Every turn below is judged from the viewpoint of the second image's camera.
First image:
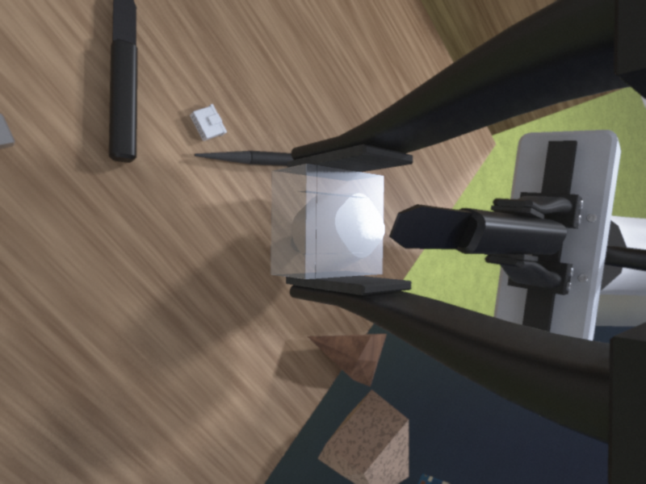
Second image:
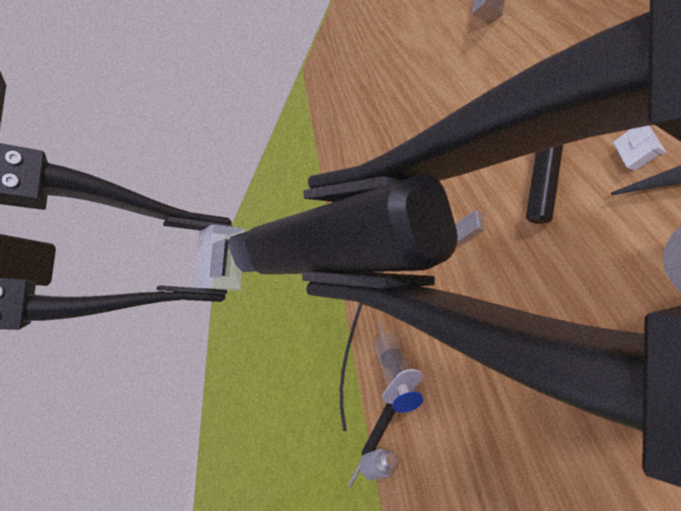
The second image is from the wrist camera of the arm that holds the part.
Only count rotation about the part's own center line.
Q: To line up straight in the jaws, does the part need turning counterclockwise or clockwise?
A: clockwise
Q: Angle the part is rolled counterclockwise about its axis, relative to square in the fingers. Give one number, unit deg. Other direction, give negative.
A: 20
